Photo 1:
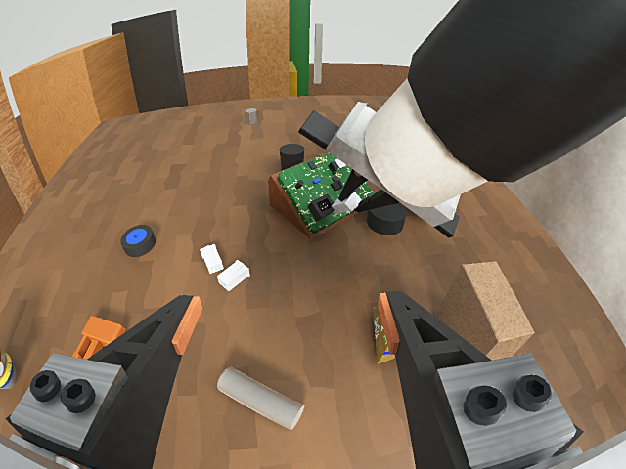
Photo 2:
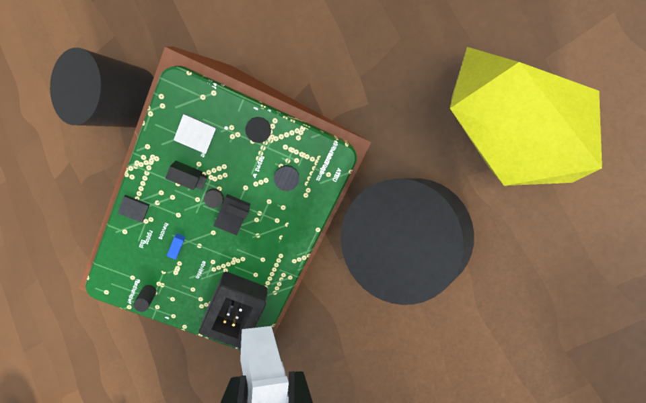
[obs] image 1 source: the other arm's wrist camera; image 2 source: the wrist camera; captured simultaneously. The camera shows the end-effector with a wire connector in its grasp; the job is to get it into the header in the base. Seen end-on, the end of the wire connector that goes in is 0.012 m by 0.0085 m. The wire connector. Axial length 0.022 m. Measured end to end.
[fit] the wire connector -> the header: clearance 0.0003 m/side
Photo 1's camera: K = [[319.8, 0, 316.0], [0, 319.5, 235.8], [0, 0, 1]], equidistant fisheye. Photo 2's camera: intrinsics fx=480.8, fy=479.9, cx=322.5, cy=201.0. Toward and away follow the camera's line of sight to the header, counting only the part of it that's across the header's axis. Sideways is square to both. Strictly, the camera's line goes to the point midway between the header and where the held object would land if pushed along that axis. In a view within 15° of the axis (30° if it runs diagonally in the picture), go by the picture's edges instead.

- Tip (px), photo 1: [338, 205]
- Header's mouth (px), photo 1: [324, 205]
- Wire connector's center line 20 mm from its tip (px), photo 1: [351, 201]
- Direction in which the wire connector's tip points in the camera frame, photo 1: [-0.46, 0.05, 0.89]
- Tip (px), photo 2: [255, 342]
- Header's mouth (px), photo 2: [232, 318]
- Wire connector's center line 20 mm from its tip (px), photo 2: [267, 397]
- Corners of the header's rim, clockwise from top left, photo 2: [225, 297], [253, 307], [238, 339], [211, 329]
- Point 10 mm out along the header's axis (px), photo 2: [228, 336]
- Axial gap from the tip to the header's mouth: 12.8 mm
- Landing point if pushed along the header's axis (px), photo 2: [258, 318]
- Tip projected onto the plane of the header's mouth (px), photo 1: [332, 211]
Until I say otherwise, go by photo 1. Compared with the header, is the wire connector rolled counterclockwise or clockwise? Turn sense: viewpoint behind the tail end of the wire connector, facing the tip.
Counterclockwise
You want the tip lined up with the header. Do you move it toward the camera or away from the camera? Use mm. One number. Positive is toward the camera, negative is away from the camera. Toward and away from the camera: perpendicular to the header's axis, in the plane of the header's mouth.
1.3
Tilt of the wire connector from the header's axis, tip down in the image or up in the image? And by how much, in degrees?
Up, 15 degrees
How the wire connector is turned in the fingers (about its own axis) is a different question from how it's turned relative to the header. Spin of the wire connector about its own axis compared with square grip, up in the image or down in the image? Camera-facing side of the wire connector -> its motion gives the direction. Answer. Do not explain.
Up
